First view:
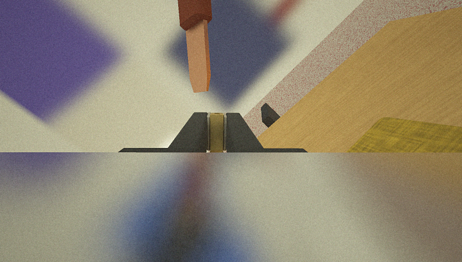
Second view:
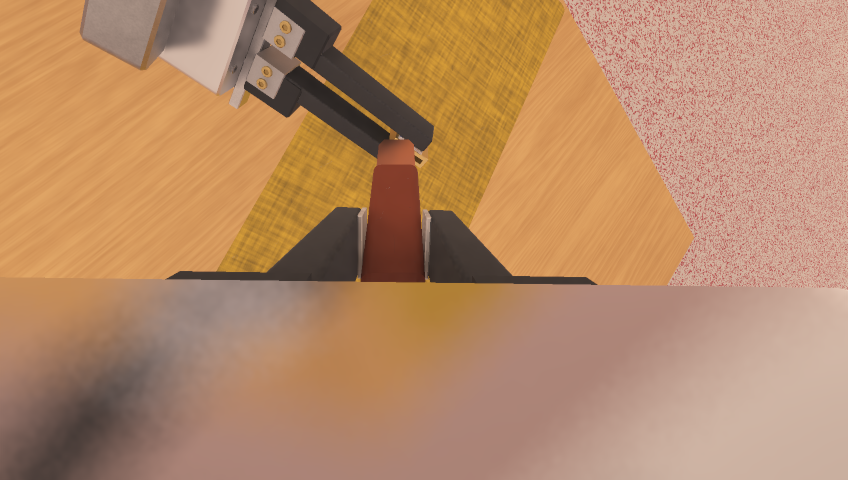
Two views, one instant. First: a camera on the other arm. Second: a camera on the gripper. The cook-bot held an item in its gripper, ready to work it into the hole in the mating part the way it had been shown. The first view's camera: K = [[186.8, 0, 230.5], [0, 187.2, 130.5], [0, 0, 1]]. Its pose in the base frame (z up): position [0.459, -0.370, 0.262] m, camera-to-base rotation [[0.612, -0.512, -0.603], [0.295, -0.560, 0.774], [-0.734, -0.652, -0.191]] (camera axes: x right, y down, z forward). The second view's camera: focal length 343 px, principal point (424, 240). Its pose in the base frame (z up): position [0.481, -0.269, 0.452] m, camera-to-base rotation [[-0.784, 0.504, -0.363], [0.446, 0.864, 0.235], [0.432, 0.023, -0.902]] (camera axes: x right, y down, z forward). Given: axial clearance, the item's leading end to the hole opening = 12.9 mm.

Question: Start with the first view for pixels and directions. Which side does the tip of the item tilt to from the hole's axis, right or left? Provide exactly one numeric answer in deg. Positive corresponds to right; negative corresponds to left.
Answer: 4
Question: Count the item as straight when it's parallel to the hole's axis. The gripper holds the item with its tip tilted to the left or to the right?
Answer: The tip is tilted to the right.
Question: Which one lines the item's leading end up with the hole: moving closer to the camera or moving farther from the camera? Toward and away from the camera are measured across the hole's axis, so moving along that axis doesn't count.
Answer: farther
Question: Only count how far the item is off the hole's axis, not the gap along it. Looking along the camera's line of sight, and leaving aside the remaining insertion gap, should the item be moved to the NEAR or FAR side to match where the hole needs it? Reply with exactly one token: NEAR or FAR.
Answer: FAR
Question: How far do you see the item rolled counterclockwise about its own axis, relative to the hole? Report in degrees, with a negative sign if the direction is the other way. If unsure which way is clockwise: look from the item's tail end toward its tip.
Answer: 36
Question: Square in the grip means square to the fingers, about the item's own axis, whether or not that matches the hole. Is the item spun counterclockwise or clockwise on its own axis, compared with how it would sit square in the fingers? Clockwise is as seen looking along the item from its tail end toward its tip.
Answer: counterclockwise
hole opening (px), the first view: (216, 113)
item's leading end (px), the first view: (200, 92)
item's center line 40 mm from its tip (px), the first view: (195, 17)
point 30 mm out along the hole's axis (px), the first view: (217, 67)
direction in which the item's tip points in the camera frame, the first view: [0.05, 0.99, 0.15]
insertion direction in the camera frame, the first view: [-0.02, 0.99, 0.14]
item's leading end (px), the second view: (396, 140)
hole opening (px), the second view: (408, 154)
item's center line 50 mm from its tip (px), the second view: (395, 189)
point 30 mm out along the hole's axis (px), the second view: (407, 182)
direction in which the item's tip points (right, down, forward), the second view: [-0.05, -0.66, 0.75]
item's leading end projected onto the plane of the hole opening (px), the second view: (397, 129)
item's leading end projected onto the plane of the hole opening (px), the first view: (200, 114)
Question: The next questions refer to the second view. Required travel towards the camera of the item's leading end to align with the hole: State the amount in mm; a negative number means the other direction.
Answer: -16
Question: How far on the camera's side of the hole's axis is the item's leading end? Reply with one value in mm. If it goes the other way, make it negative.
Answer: 16
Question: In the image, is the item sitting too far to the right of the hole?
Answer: No
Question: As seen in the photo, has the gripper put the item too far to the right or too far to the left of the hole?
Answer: It has put it too far to the left.
